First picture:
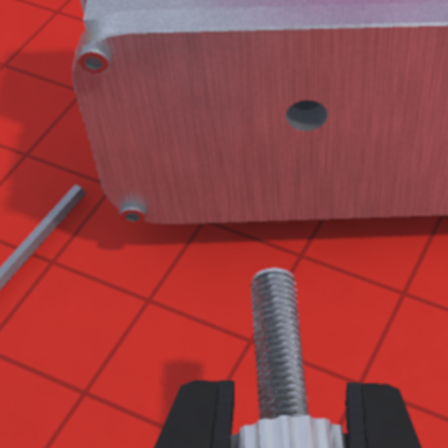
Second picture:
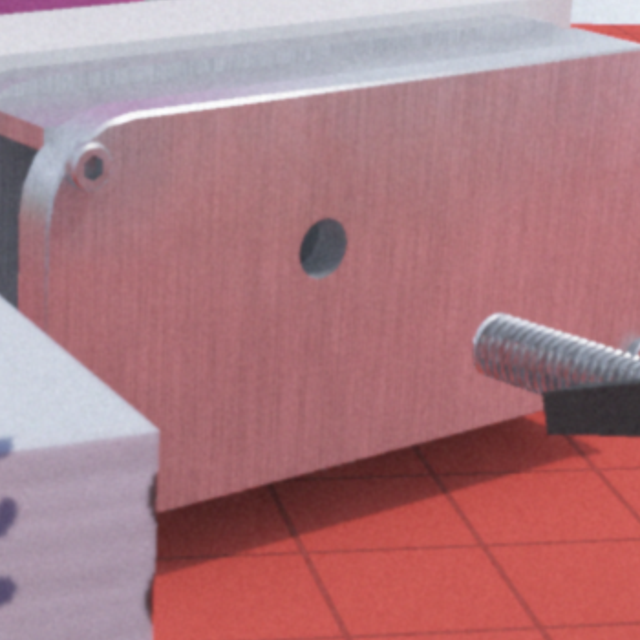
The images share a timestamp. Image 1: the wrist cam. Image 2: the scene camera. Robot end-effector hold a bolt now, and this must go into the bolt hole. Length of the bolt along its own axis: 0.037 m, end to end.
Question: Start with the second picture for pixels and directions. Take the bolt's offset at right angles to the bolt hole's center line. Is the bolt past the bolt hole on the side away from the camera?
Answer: No
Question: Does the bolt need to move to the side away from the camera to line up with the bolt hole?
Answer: Yes
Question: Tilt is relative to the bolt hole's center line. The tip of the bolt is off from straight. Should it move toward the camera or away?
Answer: away
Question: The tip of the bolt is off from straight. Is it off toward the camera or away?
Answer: toward
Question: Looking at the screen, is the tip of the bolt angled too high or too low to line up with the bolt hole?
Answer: Too low
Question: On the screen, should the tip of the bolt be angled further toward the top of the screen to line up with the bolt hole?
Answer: Yes
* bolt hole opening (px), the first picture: (306, 115)
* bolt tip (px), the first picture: (272, 281)
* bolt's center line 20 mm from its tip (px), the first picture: (281, 379)
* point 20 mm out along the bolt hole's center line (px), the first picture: (311, 190)
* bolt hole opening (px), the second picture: (323, 248)
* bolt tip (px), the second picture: (492, 344)
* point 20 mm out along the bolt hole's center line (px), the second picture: (423, 287)
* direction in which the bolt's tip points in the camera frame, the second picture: [-0.66, -0.28, 0.70]
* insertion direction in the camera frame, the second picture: [-0.62, -0.32, 0.72]
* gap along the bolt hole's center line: 40.6 mm
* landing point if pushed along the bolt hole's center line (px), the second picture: (280, 257)
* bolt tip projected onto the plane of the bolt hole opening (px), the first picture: (269, 117)
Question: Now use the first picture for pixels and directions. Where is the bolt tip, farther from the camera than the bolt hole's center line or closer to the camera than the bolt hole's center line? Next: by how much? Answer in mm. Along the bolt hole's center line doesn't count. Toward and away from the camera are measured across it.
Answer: 0.1 mm farther
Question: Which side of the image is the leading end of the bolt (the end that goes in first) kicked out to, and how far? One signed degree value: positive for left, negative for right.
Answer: 2.8°
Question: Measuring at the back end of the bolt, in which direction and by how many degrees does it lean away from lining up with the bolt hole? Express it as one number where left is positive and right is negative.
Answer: -2.8°
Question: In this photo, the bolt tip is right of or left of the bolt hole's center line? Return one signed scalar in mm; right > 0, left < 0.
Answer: -7.5
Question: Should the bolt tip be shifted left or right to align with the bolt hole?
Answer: right
